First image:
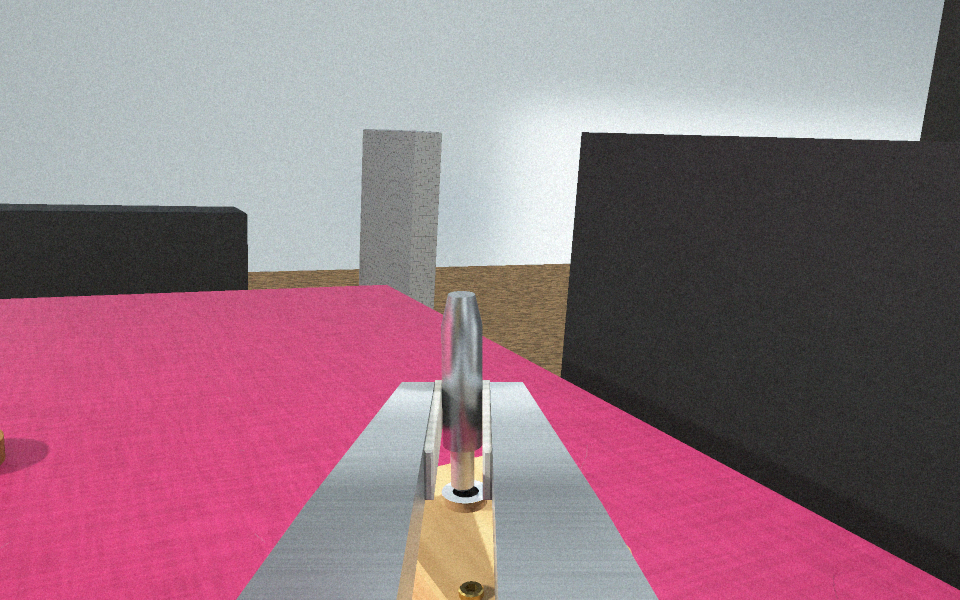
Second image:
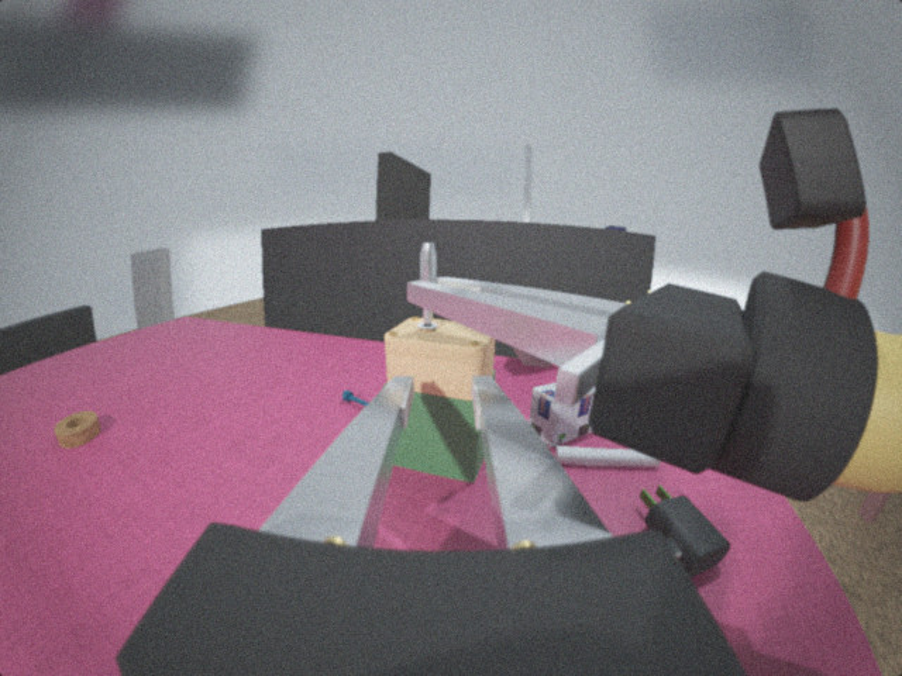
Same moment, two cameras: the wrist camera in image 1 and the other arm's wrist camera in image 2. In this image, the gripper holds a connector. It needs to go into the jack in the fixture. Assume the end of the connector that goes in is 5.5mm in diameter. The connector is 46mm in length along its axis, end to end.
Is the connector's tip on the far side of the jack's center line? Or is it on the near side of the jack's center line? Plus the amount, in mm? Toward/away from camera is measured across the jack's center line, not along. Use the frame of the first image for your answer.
near side, 0.9 mm

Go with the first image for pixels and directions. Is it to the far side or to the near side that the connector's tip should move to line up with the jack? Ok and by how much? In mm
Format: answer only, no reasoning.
far side, 0.9 mm

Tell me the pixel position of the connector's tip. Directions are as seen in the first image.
(462,487)

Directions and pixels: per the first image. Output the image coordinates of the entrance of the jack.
(465,491)

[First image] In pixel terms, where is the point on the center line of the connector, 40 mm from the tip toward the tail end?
(461,322)

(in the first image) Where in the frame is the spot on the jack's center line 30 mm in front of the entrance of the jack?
(464,369)

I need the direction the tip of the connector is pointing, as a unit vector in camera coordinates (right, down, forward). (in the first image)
[0.00, 0.97, 0.25]

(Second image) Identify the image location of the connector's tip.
(427,323)

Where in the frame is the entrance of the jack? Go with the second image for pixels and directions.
(427,325)

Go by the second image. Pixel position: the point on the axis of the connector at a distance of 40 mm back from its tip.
(428,254)

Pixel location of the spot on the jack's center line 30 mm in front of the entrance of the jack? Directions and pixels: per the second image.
(427,274)

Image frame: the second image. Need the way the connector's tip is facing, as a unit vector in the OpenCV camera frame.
[-0.02, 0.94, 0.33]

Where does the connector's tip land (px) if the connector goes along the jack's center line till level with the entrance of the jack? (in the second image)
(427,325)

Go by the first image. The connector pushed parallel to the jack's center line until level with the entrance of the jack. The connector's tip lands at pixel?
(462,493)

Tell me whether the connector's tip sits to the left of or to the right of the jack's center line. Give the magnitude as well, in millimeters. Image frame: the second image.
right, 0.1 mm
